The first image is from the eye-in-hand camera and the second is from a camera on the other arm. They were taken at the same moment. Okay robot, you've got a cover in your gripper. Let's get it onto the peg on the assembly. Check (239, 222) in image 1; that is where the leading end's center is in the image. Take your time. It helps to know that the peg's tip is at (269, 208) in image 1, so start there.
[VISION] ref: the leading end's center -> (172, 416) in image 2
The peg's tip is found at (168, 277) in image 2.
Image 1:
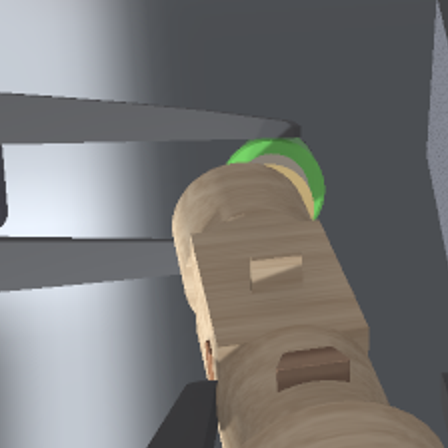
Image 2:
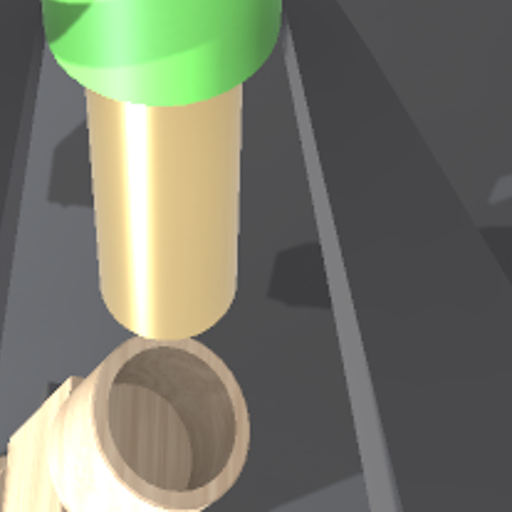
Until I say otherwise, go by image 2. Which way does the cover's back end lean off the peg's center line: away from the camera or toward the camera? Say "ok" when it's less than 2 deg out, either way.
Away
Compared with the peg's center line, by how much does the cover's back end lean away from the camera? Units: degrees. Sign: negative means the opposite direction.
+10.6
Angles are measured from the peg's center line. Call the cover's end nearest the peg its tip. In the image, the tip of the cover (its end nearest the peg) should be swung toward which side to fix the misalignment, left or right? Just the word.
left
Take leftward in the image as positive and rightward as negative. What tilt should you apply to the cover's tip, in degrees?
22.2°
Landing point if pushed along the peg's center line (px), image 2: (170, 312)
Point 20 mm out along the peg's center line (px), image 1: (267, 221)
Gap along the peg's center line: 21 mm
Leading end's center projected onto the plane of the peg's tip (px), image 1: (244, 208)
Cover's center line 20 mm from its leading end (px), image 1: (263, 295)
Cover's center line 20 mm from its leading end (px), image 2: (110, 468)
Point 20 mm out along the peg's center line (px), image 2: (170, 380)
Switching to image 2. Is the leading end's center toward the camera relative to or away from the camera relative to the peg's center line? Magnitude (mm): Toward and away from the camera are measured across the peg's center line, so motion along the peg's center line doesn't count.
Toward, 4 mm
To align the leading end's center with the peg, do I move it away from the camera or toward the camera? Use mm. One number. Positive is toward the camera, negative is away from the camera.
-4
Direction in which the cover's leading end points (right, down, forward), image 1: [-0.24, -0.46, 0.85]
